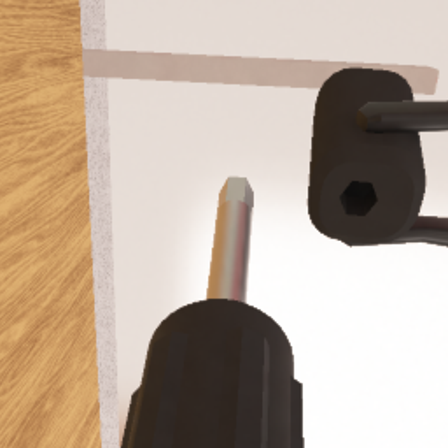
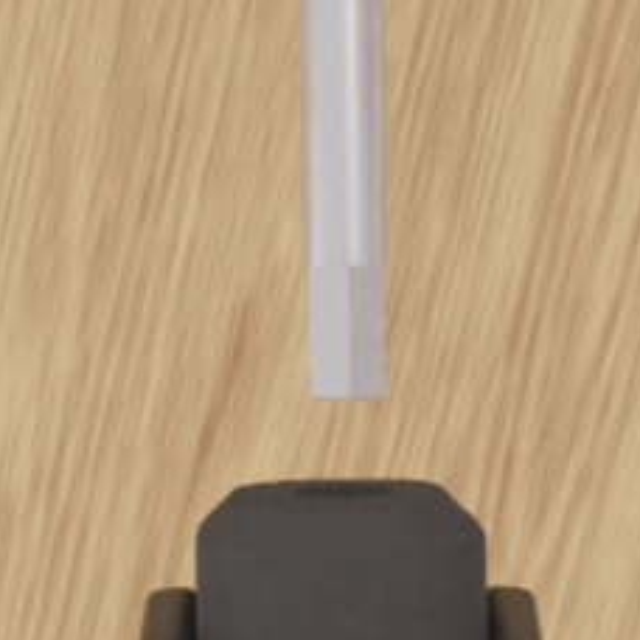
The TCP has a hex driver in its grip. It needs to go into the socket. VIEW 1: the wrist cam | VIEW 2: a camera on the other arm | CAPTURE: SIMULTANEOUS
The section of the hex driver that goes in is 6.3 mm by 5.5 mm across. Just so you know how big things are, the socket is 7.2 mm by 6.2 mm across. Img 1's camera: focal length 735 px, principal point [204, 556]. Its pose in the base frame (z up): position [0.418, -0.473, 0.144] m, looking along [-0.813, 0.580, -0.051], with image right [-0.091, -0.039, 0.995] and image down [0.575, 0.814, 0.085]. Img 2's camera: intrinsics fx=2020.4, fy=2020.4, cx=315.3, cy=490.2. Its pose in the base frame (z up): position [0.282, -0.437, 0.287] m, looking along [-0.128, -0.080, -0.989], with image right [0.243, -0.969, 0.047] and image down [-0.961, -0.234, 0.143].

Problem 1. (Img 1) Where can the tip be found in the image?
[236, 191]

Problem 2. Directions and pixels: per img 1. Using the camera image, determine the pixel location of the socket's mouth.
[358, 198]

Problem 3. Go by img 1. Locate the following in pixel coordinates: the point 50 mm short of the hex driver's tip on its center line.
[221, 356]

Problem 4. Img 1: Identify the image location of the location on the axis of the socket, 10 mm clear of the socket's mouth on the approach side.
[359, 224]

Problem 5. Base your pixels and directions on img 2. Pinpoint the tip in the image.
[346, 397]

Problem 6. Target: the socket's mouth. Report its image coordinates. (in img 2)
[343, 491]

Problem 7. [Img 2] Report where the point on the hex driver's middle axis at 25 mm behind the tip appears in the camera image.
[341, 54]

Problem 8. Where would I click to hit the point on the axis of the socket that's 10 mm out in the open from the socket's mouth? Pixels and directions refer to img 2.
[340, 333]

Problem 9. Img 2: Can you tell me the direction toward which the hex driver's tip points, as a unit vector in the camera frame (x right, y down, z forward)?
[0.02, 0.99, 0.17]

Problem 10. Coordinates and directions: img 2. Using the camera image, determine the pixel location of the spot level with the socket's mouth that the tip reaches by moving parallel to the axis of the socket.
[347, 454]

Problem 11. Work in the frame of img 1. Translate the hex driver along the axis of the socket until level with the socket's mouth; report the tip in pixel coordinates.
[238, 181]

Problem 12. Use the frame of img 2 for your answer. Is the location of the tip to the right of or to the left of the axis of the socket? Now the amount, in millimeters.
right, 0.4 mm

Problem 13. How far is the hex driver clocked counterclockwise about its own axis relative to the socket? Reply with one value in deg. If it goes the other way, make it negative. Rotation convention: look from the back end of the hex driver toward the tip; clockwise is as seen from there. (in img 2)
2

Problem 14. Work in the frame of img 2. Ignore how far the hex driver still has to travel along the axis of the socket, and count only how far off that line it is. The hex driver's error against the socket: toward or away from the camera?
Away

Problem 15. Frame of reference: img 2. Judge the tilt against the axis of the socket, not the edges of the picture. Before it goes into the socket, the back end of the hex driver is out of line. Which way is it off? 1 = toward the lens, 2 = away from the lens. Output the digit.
1

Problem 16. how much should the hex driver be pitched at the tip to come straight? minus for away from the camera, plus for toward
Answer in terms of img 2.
+3°

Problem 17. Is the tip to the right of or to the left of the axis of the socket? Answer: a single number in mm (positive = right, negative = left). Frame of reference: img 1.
-22.3
